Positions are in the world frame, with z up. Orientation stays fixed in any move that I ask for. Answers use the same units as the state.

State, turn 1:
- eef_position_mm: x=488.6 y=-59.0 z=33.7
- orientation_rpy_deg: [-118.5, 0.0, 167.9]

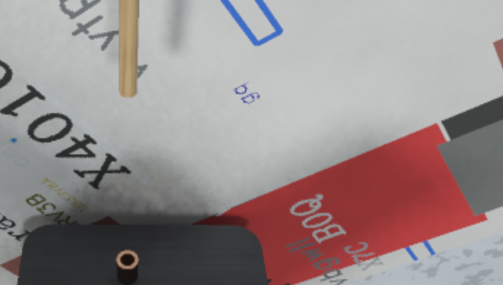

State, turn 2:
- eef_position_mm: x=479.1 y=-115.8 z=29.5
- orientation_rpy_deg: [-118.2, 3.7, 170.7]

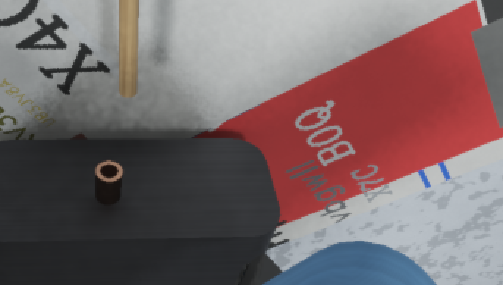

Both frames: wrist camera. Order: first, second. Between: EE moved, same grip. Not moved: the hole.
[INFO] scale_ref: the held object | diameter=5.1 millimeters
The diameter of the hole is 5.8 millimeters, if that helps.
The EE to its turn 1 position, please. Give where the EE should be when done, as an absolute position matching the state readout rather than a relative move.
x=488.6 y=-59.0 z=33.7

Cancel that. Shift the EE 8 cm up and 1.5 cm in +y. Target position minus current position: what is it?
x=0.0 y=15.0 z=80.0
